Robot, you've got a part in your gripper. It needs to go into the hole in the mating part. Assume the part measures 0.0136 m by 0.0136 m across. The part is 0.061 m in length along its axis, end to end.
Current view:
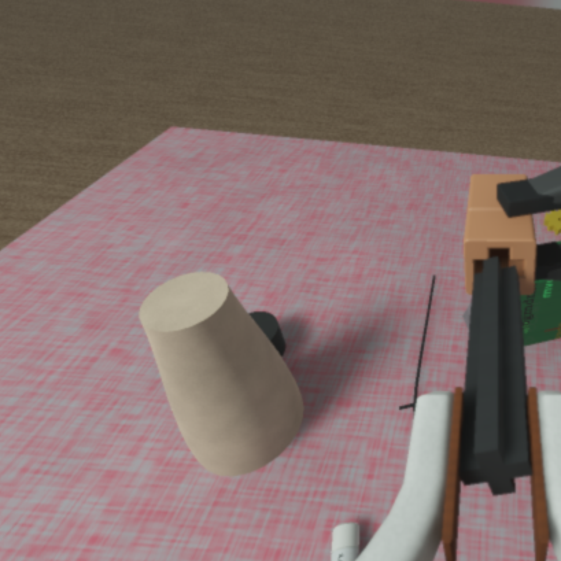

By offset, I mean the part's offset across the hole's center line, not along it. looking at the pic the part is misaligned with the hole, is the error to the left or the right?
to the left

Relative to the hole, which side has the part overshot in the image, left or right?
Left

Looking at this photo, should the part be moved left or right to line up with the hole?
It should be moved right.

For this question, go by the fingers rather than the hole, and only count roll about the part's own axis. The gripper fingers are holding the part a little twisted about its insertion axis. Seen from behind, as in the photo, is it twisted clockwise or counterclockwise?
Counterclockwise

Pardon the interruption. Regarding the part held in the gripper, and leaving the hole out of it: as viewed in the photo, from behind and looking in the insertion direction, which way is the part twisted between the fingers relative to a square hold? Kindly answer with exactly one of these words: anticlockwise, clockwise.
anticlockwise

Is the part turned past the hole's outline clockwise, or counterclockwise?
counterclockwise

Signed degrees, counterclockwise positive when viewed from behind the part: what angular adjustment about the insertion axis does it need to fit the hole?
-15

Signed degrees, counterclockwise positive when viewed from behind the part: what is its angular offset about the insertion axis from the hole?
+15

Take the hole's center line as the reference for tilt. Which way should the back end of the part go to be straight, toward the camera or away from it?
Away from the camera, by 4°.

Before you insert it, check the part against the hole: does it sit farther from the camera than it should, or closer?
Farther
